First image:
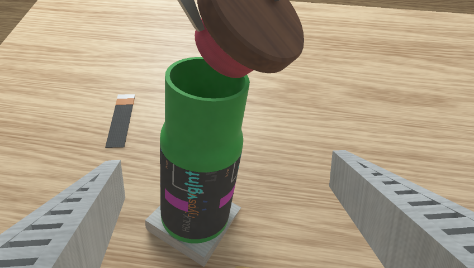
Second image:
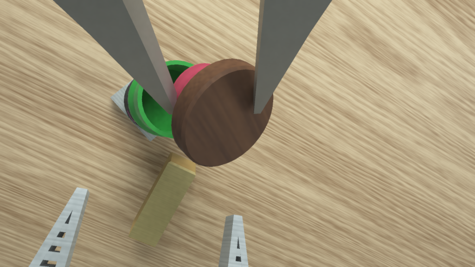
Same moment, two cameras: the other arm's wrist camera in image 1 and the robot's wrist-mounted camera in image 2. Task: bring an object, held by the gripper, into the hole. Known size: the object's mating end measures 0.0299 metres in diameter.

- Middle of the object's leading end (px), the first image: [224, 48]
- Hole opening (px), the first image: [208, 77]
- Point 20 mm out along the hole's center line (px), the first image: [212, 29]
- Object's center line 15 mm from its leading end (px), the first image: [247, 24]
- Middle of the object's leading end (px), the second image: [198, 94]
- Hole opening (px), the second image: [178, 99]
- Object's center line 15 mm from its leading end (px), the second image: [219, 110]
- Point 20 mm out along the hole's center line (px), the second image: [187, 99]
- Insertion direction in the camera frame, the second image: [-0.35, -0.08, 0.93]
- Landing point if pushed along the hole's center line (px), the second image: [192, 94]
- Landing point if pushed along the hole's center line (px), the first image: [221, 73]
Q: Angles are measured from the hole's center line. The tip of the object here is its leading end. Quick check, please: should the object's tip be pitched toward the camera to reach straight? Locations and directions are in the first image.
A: Yes
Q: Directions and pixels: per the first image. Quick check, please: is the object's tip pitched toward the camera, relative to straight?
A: No
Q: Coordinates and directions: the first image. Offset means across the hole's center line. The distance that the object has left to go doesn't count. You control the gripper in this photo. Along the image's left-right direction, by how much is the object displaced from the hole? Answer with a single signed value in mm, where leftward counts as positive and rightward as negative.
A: -5.3 mm
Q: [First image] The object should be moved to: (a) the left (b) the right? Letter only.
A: a
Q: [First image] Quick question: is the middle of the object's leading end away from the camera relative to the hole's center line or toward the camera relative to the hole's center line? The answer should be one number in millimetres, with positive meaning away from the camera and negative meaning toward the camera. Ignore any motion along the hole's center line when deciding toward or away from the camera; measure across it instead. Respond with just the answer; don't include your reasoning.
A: 4.4
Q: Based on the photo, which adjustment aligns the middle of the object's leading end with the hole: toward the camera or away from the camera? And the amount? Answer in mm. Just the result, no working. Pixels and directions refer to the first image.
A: 4.4 mm toward
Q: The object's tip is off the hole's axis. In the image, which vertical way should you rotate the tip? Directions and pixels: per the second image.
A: Down
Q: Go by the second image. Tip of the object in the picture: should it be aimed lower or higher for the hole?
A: lower
